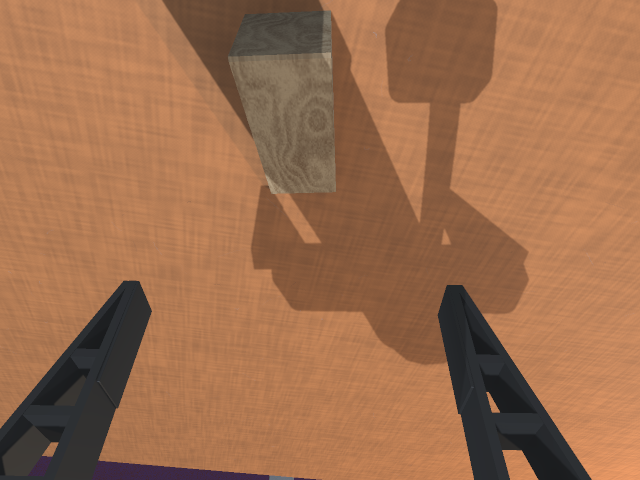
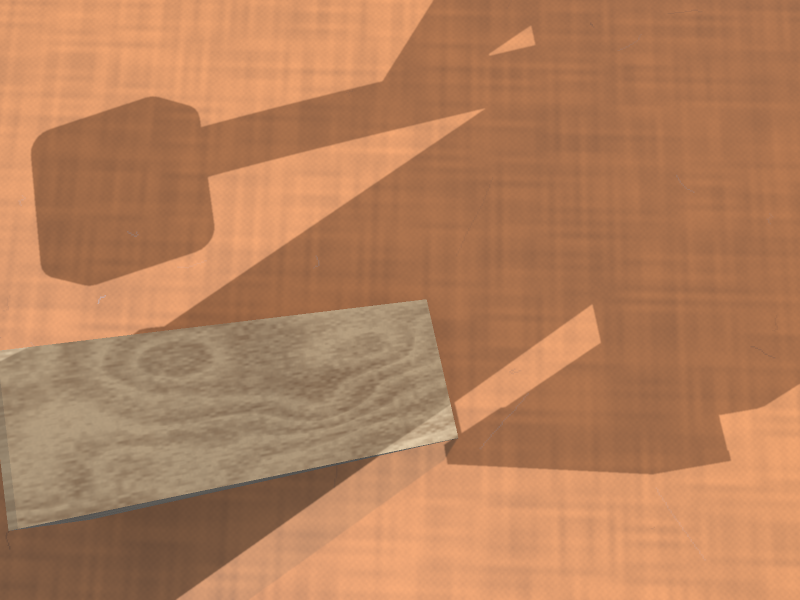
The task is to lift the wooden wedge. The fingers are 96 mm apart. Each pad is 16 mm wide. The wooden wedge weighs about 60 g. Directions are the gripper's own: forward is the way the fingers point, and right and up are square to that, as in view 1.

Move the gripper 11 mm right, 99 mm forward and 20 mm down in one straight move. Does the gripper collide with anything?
No

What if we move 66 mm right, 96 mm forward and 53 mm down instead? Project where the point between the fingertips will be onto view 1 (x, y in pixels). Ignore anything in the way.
[425, 224]

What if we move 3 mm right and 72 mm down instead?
[306, 401]
